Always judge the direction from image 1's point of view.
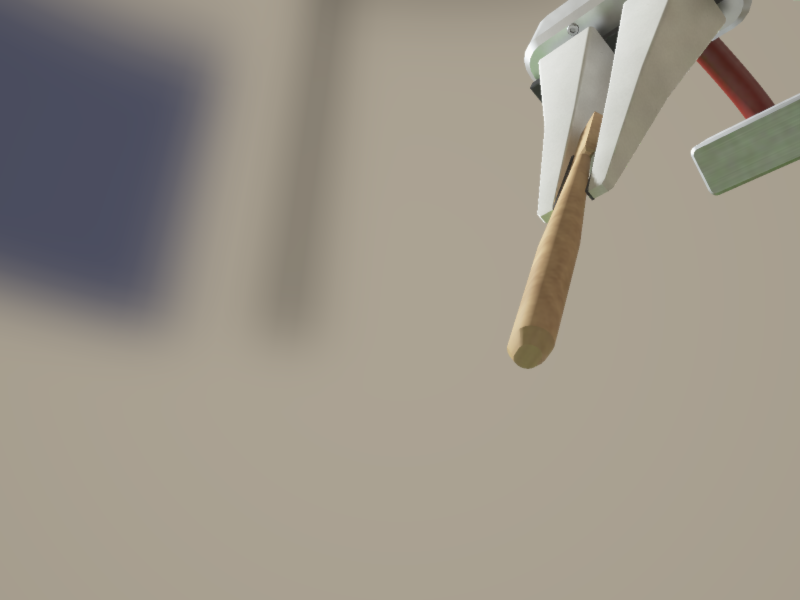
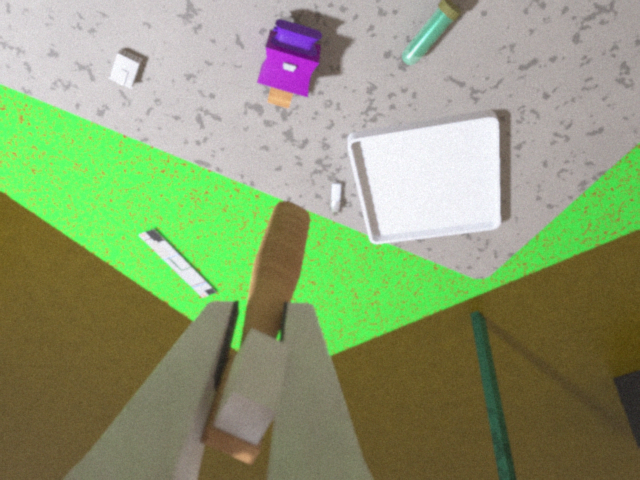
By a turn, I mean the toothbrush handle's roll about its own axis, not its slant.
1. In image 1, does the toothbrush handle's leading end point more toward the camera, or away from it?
Toward
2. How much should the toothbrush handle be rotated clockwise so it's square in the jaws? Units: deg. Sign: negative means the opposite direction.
+26.5
